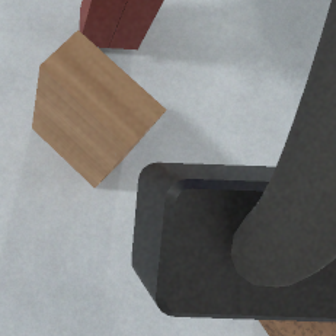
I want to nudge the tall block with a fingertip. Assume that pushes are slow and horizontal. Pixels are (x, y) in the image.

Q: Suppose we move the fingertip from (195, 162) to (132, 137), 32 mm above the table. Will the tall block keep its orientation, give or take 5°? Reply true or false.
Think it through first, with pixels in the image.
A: In the image, it goes mostly left.
The center of mass is at (87, 120).
The push's line passes through the center of mass.
Pushing left, through the center of mass, slides it with almost no turn.
Answer: true
